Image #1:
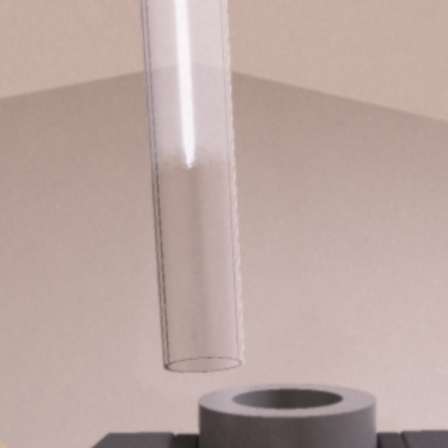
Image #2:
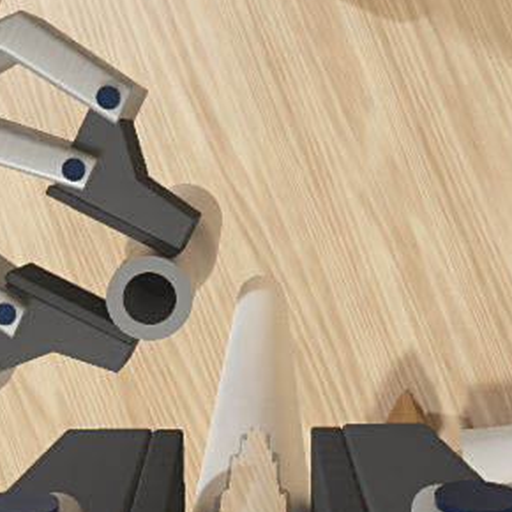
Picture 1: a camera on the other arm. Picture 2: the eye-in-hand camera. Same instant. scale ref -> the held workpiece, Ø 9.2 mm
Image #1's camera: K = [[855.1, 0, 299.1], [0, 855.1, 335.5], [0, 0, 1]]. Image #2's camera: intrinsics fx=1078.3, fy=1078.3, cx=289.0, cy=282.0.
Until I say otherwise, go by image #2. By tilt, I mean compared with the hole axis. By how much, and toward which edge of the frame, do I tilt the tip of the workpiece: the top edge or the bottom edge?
3° toward the top edge
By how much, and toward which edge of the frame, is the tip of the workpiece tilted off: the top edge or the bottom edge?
3° toward the bottom edge
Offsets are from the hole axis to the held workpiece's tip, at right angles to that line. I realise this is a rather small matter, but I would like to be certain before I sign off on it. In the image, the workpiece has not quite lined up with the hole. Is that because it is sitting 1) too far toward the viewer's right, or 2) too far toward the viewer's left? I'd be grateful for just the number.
1
